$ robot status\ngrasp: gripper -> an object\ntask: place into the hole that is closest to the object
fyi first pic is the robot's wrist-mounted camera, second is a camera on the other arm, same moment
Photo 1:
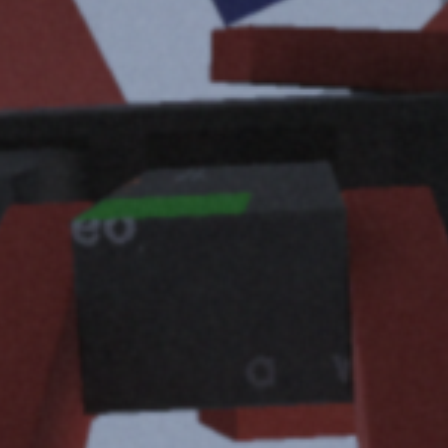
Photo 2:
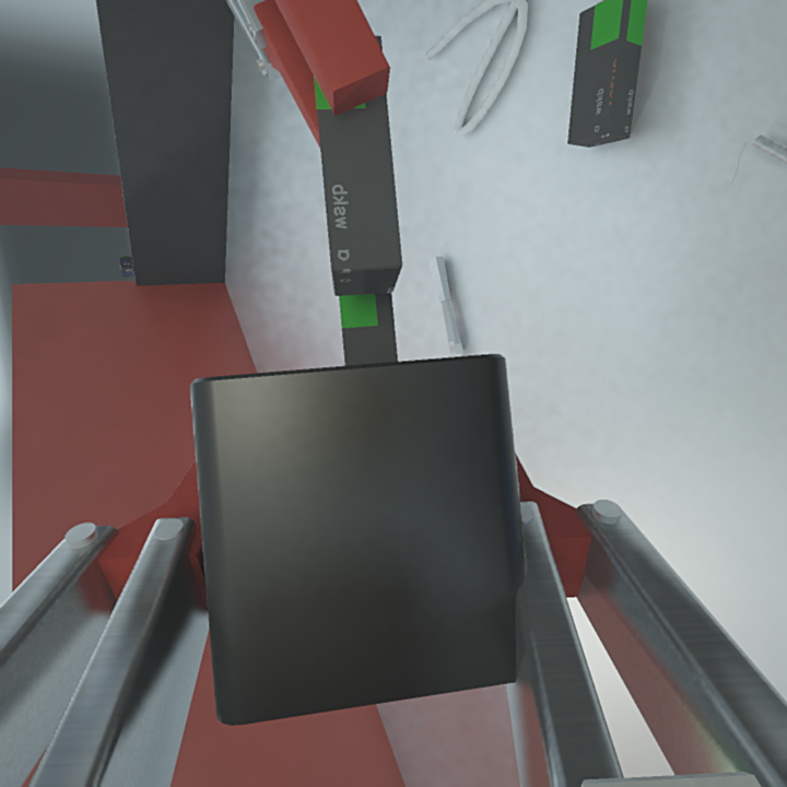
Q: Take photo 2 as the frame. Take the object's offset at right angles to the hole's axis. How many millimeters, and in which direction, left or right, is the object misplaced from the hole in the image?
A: 1.1 mm, left
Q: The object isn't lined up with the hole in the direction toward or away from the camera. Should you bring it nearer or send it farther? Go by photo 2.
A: Farther
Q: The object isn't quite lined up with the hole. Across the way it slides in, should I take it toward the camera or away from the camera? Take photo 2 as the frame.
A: away
